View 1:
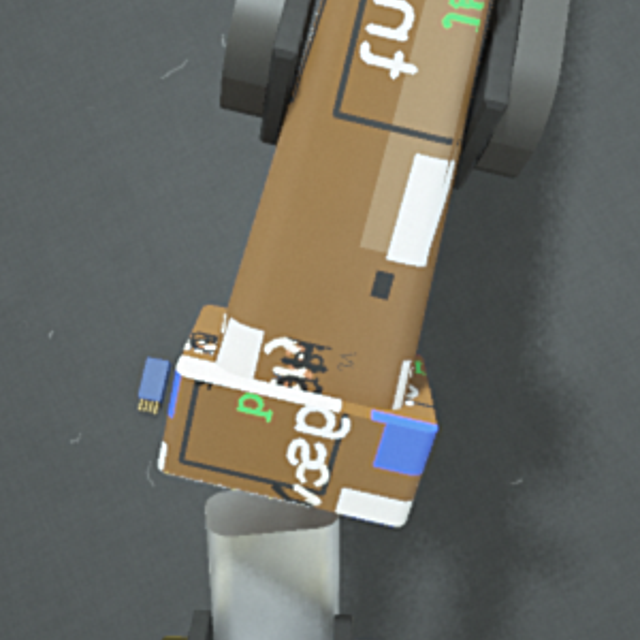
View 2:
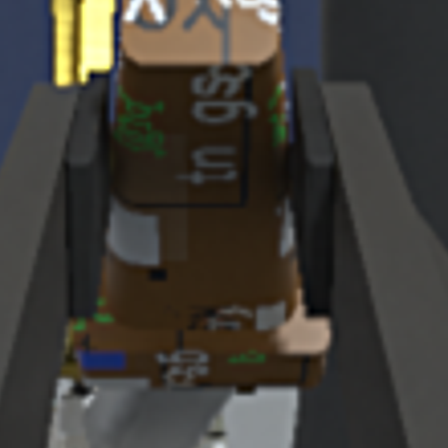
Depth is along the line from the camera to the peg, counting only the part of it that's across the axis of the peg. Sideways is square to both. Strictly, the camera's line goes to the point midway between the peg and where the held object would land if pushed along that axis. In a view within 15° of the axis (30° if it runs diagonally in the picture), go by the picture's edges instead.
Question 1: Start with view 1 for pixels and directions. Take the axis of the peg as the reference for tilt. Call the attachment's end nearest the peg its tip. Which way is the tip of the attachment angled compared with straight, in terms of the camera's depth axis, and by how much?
Toward the camera, 1.7°
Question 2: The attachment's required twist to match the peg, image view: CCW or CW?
CCW
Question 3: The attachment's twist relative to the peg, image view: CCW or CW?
CW
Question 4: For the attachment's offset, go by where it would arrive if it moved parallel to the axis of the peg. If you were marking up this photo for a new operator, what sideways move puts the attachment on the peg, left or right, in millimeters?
Left, 2.0 mm
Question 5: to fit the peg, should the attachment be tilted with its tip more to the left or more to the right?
right
